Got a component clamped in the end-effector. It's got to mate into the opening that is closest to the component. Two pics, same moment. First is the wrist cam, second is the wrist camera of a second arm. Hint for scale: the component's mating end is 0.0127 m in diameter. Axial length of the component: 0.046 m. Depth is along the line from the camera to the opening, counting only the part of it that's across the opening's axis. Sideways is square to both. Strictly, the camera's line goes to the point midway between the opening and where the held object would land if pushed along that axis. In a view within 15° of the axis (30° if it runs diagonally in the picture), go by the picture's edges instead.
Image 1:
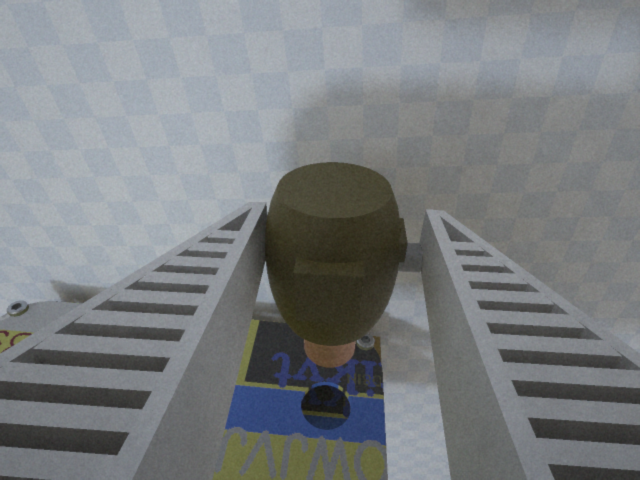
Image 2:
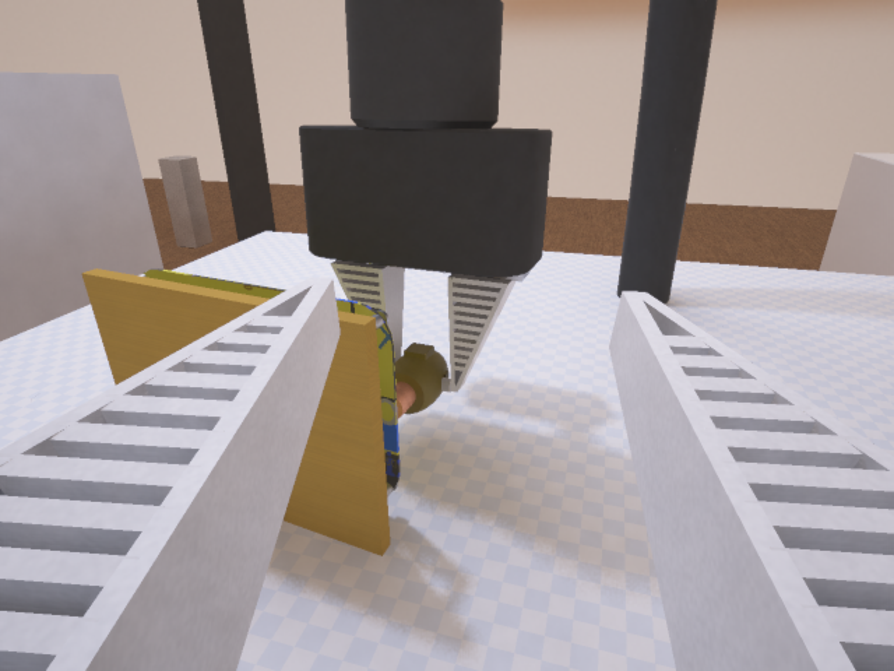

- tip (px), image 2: (390, 407)
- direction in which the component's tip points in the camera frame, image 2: [-0.35, 0.35, -0.87]
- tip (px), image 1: (329, 347)
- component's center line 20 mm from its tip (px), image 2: (408, 388)
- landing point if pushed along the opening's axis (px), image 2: (361, 437)
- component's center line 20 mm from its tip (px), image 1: (331, 289)
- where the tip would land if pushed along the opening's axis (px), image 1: (323, 397)

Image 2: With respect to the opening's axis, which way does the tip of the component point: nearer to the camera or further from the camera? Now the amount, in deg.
4 degrees nearer

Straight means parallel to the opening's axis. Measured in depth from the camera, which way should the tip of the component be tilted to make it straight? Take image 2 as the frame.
Away from the camera
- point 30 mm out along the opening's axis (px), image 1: (333, 340)
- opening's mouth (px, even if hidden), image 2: (362, 433)
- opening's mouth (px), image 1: (326, 404)

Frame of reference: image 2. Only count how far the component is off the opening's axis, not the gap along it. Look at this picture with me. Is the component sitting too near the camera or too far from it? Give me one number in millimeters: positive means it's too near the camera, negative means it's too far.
-2 mm

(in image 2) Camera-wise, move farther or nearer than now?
Nearer
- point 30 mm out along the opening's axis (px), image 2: (397, 397)

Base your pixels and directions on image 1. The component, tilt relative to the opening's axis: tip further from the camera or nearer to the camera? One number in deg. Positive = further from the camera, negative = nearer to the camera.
-3

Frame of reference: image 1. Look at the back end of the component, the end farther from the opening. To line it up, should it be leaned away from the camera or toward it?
Toward it

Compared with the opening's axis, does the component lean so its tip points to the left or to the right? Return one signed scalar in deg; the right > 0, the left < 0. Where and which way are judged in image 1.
3

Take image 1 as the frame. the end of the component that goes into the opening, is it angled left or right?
right
